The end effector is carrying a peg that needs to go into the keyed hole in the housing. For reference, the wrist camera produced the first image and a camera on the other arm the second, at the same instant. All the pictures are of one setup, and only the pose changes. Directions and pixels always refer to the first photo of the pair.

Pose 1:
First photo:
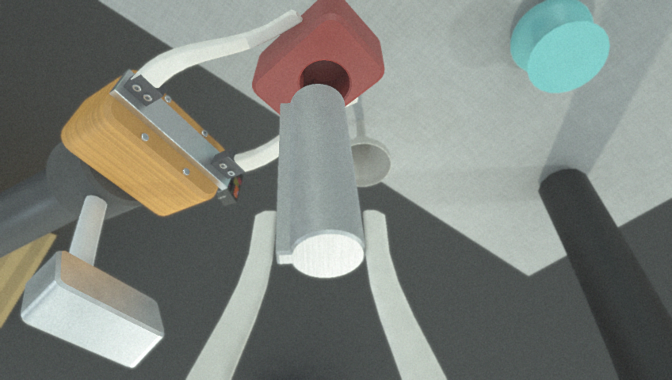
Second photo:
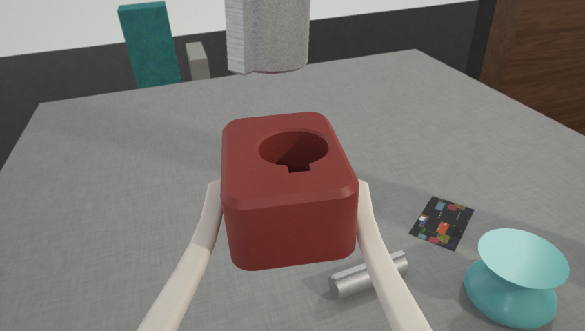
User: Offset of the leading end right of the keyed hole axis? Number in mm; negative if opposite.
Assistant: -2.9

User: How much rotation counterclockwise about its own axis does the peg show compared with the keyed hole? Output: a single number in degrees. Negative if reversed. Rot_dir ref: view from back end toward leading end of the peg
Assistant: -42

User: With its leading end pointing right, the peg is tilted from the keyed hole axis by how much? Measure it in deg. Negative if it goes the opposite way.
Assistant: -4
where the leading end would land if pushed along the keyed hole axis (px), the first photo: [319, 73]
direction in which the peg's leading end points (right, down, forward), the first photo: [-0.07, -0.70, 0.71]

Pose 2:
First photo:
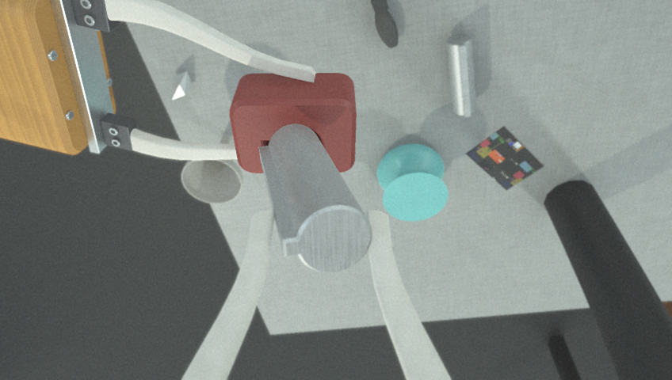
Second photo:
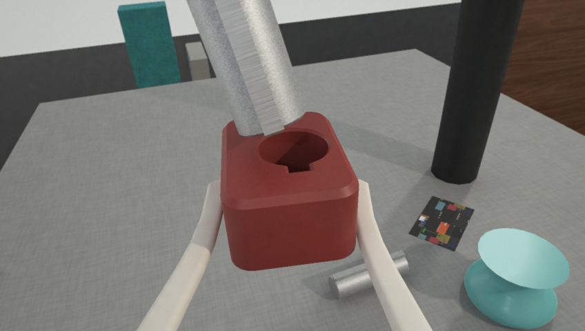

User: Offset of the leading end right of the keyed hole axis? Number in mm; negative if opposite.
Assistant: -1.5

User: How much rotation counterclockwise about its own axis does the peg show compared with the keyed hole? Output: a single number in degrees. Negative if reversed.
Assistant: 0

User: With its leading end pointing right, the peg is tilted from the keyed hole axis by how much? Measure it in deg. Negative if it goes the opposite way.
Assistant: -11
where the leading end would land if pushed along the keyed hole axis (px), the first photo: [295, 136]
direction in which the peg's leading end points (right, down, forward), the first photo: [-0.23, -0.42, 0.88]

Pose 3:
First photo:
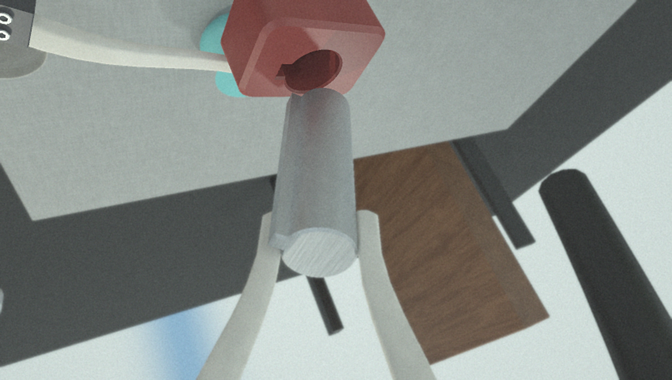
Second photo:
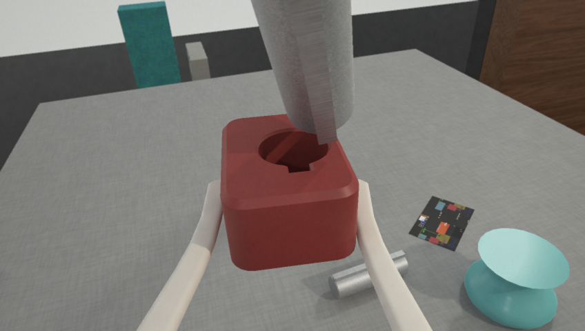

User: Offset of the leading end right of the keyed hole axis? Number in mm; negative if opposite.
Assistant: -3.6

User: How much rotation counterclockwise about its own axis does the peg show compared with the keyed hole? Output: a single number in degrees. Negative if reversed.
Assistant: -3

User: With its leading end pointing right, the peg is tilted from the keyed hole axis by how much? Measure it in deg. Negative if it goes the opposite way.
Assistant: 14
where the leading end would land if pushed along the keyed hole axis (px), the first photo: [312, 89]
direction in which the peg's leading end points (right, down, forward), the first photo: [-0.01, -0.67, 0.74]
